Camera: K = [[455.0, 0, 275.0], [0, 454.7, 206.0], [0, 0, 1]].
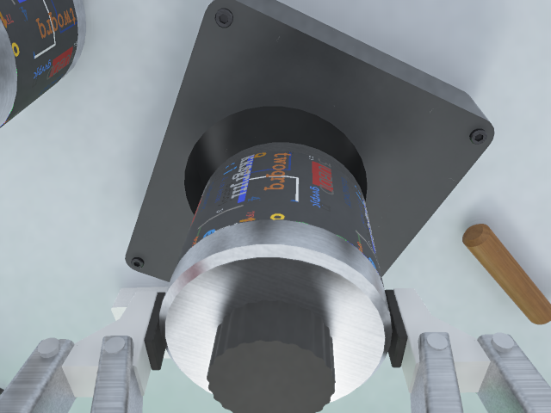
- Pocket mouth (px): (274, 191)
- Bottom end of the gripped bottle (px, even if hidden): (282, 215)
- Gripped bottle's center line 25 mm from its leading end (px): (279, 259)
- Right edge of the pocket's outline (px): (365, 199)
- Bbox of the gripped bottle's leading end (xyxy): [207, 145, 359, 273]
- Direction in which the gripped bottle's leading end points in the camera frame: [0.05, -0.53, 0.85]
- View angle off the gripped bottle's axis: 33.0 degrees
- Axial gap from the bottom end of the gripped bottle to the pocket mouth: 2.8 mm
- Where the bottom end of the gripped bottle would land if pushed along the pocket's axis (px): (283, 210)
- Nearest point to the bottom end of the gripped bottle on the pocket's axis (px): (274, 196)
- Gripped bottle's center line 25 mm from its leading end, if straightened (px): (279, 262)

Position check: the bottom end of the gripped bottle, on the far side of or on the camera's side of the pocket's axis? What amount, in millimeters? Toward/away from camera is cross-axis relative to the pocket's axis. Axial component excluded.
7.8 mm to the far side

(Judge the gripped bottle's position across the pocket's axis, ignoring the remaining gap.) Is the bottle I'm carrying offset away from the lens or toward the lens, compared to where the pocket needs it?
It's offset away from the lens.

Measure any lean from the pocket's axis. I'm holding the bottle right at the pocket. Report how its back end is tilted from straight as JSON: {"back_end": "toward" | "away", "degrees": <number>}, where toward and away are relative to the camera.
{"back_end": "toward", "degrees": 3.3}

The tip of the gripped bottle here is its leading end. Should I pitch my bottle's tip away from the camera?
No.
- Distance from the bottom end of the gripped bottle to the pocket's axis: 8.5 mm
